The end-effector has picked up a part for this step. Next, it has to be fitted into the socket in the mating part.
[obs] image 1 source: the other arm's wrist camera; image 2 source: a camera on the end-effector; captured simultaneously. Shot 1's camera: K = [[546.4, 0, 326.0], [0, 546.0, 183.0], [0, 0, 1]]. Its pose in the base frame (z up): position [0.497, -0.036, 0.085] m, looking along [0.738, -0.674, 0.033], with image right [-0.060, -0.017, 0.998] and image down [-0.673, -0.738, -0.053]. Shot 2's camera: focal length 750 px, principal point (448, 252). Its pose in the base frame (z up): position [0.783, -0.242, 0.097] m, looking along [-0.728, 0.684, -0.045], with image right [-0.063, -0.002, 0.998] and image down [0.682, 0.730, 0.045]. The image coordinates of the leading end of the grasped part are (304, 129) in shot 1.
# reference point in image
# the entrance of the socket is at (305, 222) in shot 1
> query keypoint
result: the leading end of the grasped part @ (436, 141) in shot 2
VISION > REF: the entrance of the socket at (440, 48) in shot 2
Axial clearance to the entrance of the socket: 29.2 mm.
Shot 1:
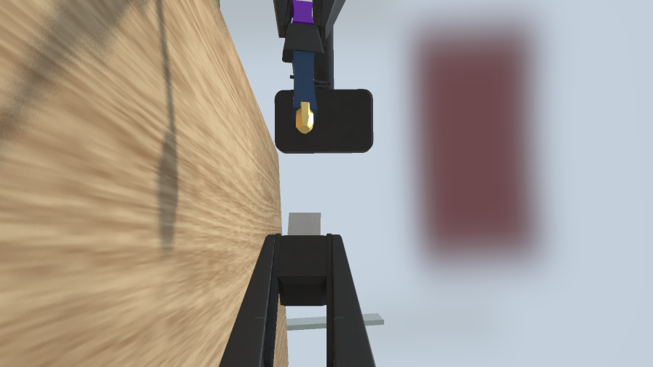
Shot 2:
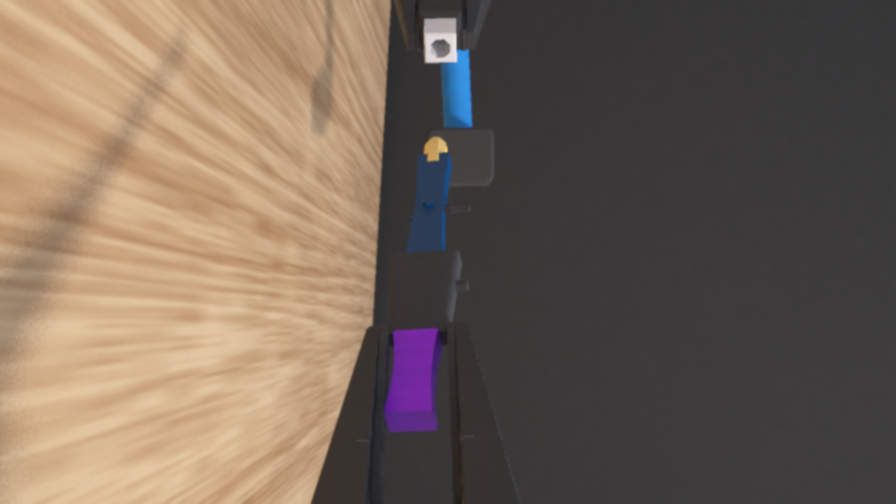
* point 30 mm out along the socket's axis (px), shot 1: (308, 152)
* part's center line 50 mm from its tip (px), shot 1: (302, 45)
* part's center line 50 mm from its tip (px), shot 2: (422, 290)
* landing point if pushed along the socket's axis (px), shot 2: (438, 80)
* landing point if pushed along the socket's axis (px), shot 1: (301, 197)
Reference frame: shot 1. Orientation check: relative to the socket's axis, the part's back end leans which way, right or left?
left
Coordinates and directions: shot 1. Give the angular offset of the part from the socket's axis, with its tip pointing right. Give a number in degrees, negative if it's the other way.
2
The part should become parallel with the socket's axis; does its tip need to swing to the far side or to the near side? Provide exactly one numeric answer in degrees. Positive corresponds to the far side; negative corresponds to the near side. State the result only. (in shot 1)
-1
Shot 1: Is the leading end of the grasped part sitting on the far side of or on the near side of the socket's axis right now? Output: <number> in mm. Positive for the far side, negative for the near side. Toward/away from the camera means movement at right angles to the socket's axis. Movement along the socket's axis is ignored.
-9.5
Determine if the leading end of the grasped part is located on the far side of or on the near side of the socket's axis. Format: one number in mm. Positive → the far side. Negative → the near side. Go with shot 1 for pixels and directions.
-9.5
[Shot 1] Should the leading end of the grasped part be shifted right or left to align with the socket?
right
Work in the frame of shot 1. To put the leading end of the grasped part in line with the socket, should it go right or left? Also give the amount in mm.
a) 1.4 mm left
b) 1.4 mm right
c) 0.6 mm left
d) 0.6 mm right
b
